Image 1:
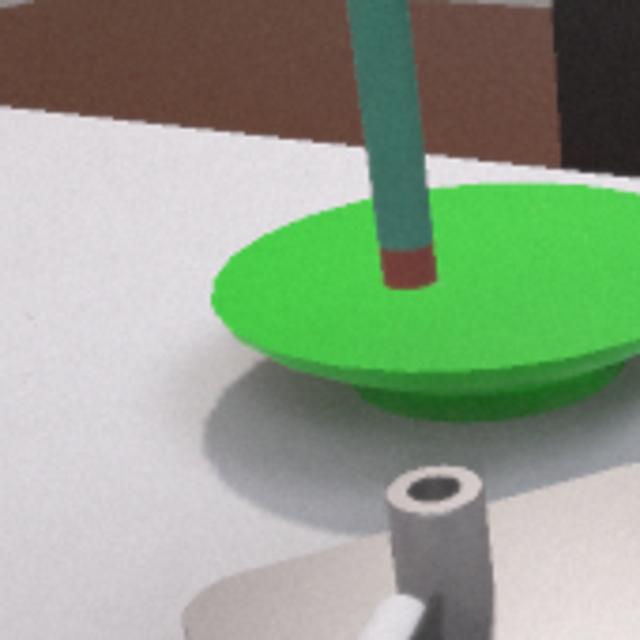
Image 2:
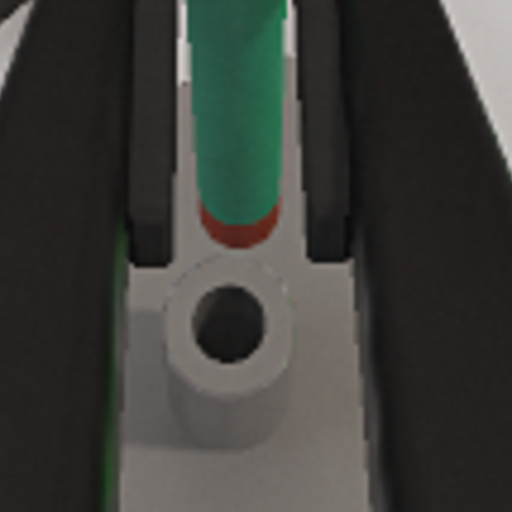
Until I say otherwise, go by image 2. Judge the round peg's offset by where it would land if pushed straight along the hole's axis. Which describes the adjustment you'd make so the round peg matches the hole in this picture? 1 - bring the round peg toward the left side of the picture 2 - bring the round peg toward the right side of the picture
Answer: 1
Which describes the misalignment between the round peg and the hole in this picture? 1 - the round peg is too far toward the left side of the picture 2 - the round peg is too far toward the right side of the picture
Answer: 2
